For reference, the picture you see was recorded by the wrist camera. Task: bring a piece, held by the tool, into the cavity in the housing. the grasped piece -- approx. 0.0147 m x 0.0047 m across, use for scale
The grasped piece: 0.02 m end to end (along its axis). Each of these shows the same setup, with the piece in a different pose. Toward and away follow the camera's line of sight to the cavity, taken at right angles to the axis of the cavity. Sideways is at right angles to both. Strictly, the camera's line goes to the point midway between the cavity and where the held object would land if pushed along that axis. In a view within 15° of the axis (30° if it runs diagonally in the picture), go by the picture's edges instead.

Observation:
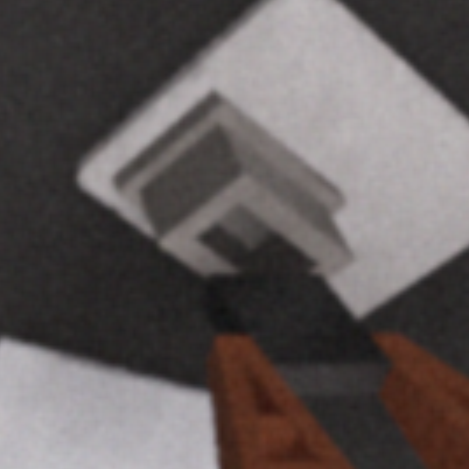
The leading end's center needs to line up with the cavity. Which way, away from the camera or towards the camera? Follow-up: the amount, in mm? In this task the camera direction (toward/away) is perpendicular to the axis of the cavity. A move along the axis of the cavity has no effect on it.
0.4 mm towards

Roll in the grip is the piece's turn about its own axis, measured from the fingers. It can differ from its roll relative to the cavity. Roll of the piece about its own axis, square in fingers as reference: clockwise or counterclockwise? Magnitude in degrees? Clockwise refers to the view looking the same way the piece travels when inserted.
0°

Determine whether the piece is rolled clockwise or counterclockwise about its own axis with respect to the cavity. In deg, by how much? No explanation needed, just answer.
34° counterclockwise
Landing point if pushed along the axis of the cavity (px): [245, 259]

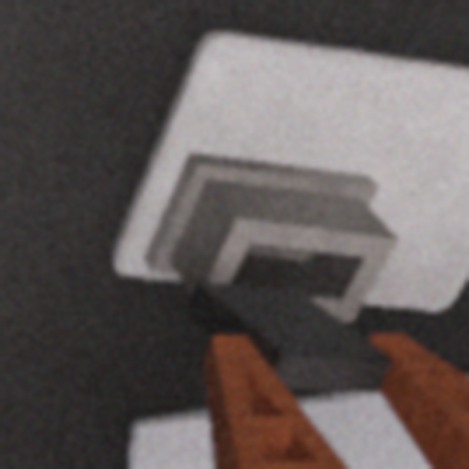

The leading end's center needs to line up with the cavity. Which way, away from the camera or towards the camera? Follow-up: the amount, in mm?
9.5 mm away

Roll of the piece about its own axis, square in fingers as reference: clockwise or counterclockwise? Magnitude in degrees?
8° clockwise

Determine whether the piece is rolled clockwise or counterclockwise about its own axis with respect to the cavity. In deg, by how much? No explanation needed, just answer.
0°
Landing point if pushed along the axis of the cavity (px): [213, 262]

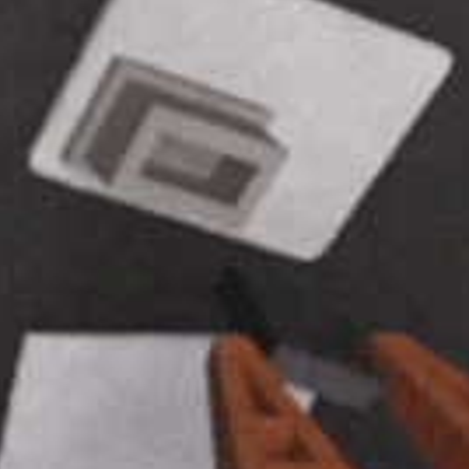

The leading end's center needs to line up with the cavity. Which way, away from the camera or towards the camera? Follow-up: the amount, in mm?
2.0 mm towards

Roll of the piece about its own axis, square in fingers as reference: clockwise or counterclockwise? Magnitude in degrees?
19° clockwise

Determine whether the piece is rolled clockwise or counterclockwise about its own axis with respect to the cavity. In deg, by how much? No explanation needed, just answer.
1° clockwise
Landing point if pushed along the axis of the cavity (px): [185, 198]

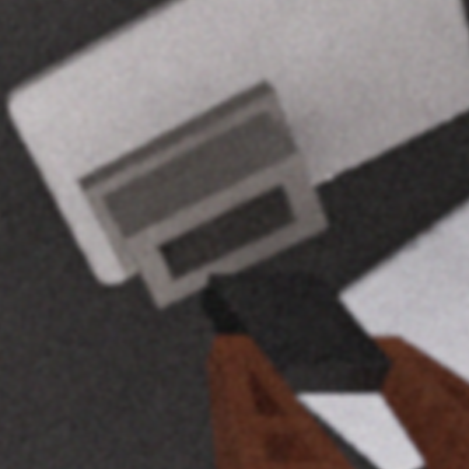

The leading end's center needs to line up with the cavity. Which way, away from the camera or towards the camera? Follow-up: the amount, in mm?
2.7 mm towards

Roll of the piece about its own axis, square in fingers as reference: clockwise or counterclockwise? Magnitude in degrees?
0°

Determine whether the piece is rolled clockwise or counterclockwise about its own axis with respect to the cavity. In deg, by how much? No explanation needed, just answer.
34° clockwise
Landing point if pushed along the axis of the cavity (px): [232, 247]
